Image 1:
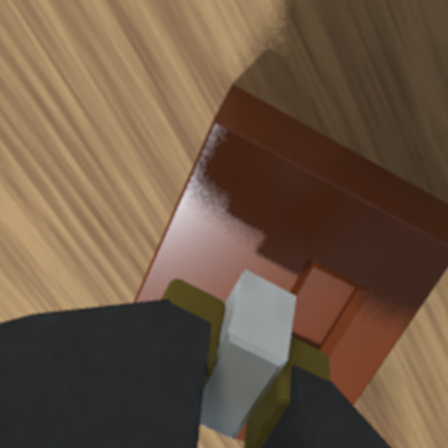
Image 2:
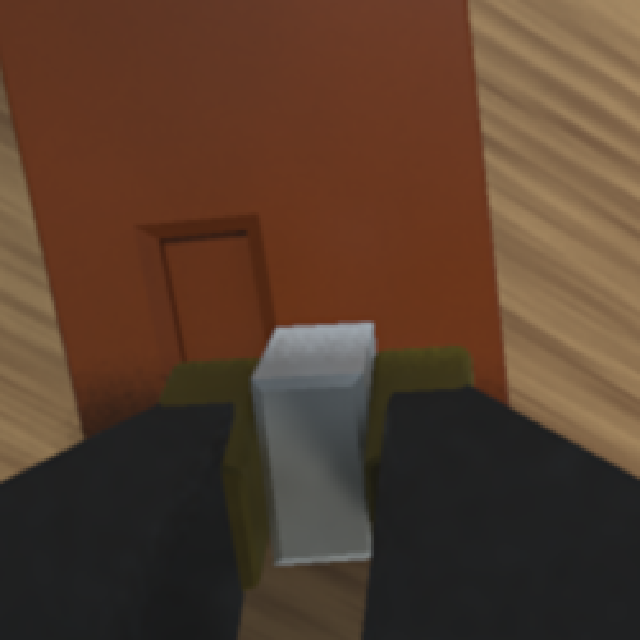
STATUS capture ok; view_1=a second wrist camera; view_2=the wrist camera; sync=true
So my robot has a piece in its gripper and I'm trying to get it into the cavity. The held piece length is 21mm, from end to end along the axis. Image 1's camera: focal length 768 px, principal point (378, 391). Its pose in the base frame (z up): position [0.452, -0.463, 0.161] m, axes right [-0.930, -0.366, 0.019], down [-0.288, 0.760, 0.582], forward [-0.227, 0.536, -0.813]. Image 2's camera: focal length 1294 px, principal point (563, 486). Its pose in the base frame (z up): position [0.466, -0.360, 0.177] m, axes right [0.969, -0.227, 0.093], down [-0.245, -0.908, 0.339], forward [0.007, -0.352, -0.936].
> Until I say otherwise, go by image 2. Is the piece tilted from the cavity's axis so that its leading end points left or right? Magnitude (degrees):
0 deg
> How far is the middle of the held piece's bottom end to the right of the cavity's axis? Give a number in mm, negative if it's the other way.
15
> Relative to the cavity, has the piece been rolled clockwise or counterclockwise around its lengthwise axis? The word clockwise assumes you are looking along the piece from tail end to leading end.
clockwise
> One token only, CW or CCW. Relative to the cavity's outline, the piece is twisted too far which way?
CW
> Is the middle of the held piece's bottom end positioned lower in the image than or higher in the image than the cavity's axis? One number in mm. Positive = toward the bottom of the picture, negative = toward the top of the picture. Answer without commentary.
5
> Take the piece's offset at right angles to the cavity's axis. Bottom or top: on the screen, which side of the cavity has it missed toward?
bottom
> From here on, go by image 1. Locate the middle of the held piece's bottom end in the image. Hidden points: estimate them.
(247, 319)
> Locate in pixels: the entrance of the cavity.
(314, 317)
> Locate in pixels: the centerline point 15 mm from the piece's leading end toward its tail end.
(236, 367)
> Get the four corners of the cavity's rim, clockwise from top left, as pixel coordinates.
(312, 271), (357, 293), (317, 359), (273, 339)
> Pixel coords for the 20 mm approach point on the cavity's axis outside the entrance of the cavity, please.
(309, 371)
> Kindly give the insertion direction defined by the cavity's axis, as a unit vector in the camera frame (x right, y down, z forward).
[-0.02, -0.58, 0.81]
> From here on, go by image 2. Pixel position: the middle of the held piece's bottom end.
(334, 405)
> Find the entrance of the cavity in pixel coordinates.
(213, 314)
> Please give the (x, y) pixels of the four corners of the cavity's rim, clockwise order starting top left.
(154, 241), (243, 232), (269, 383), (183, 392)
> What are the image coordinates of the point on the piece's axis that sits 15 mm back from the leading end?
(322, 451)
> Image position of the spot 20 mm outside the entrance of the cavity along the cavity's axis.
(182, 356)
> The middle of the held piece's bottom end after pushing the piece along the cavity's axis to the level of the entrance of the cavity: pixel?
(348, 352)
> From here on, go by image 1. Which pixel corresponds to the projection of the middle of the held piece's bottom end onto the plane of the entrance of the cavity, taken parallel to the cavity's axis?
(261, 260)
